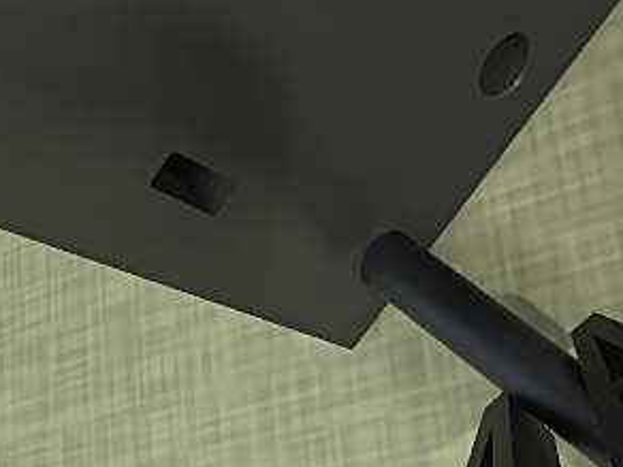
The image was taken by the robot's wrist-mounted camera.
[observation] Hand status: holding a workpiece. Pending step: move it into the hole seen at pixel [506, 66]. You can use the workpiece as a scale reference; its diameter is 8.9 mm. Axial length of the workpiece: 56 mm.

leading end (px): (381, 255)
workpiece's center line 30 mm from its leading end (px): (539, 376)
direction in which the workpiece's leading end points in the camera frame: [-0.68, -0.55, 0.49]
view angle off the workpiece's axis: 56°
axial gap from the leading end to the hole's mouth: 3.1 mm
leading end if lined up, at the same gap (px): (522, 77)
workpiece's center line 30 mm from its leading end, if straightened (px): (530, 387)
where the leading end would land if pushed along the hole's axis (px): (367, 243)

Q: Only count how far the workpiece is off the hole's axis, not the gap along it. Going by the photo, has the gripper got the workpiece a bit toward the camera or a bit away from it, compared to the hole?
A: A bit toward the camera, 1.3 mm.

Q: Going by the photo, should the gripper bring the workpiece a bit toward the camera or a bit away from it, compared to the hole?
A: A bit away from the camera, 1.3 mm.

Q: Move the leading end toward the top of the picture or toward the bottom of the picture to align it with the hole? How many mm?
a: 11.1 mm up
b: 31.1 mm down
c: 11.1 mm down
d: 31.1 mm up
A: d

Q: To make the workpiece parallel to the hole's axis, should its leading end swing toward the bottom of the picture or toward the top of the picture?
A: up

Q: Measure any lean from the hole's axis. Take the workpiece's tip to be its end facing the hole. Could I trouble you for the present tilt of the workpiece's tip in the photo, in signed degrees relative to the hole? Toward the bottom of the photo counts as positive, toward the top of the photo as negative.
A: +4°
